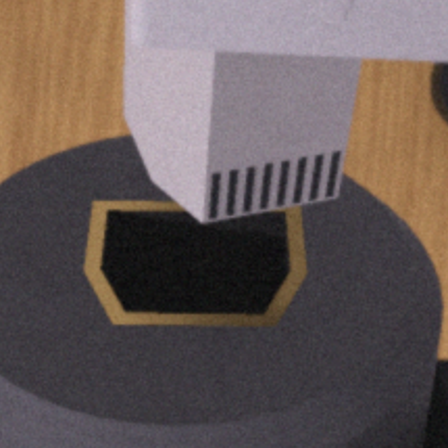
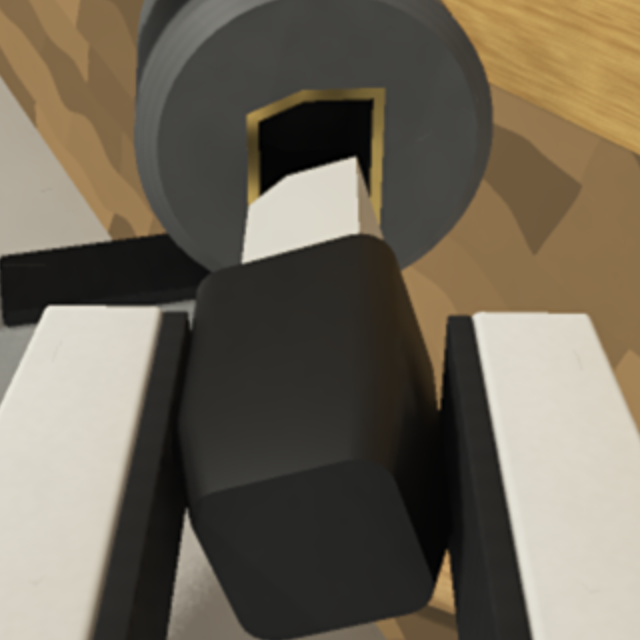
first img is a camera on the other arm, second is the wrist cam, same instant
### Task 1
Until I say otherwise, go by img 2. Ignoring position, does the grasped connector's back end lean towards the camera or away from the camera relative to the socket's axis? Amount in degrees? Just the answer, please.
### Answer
1 deg away
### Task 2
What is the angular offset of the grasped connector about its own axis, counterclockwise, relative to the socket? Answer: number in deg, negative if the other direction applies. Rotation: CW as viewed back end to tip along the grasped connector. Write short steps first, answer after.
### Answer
Across its tip, its midline runs from [264, 243] to [375, 212]
Matched to the socket, that would run from [261, 227] to [377, 229]
So it's rolled about 19° counterclockwise
Answer: 19
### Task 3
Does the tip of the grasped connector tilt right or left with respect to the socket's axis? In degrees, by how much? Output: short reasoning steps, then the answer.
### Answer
Tip at [319, 228]
30 mm back along its center line: [315, 446]
If it were straight, that would be at [373, 429]
The difference has a component of 60.5 px left
At about 14.53 px/mm, that's 60.5 / 14.53 = 4.2 mm
Its back end leans asin(4.2 / 30) = 8° that way, so its tip points right
Answer: 8 deg right
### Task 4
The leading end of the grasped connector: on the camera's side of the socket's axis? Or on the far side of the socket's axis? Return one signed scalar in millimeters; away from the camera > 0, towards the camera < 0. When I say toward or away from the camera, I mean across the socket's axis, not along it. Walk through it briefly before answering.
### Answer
Img 2: tip at [319, 228], socket at [315, 160]
Img 1: tip at [241, 155], socket at [195, 260]
Let g be the gap along the axis, d the offset away from img 2's camera, and s the offset to the right in img 2
s ≈ -1.4 mm
In img 2 it looks 6.0 mm out along the axis: 0.43 g + 0.9 d + 0.01 s = 6.0
In img 1 it looks 6.4 mm out along the axis: 0.79 g + 0.15 d + 0.6 s = 6.4
Solving: g = 8.7 mm, d = 2.5 mm
Answer: 2.5
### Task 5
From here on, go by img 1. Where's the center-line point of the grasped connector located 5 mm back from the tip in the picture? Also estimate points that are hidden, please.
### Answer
[247, 91]
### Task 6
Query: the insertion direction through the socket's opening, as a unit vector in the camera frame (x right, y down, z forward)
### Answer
[0.00, 0.80, 0.60]
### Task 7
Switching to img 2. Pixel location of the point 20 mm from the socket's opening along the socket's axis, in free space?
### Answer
[345, 261]
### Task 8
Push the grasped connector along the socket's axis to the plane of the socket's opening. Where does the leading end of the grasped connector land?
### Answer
[308, 187]
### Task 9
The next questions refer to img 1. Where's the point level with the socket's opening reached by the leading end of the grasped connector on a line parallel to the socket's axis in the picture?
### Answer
[237, 266]
